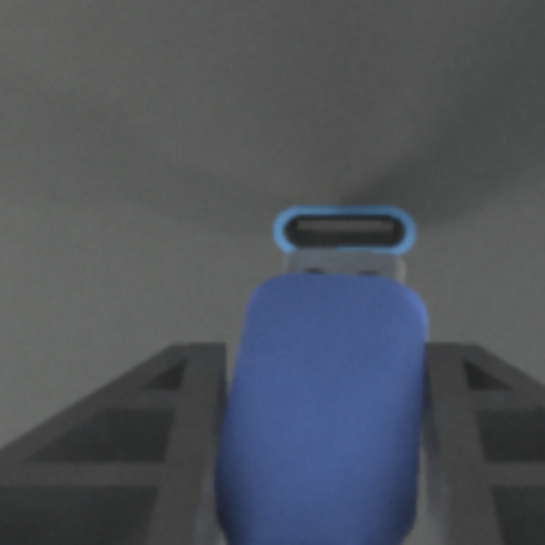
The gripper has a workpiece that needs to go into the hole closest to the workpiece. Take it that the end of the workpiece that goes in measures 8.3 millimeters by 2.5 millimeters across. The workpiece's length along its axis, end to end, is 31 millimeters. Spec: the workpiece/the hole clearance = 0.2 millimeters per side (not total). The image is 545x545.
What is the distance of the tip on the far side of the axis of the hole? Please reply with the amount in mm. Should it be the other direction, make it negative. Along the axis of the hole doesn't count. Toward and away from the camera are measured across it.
+1.0
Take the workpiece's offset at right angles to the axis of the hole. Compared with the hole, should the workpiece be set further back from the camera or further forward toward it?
Further forward
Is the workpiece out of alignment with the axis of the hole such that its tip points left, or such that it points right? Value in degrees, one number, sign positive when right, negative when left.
+2
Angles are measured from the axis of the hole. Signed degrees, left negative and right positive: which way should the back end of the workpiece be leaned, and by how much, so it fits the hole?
+2°
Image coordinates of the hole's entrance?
[344, 231]
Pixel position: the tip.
[344, 263]
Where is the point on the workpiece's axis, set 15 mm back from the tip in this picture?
[327, 394]
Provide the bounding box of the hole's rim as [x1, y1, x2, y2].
[283, 214, 405, 248]
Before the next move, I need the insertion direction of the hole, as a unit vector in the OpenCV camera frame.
[0.04, -0.60, 0.80]
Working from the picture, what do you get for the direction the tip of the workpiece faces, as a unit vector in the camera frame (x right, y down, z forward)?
[0.08, -0.60, 0.80]
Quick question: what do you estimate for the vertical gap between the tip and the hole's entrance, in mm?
2.5
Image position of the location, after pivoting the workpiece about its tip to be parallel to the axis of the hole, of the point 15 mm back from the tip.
[337, 394]
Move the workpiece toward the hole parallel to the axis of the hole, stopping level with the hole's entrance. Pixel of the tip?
[345, 244]
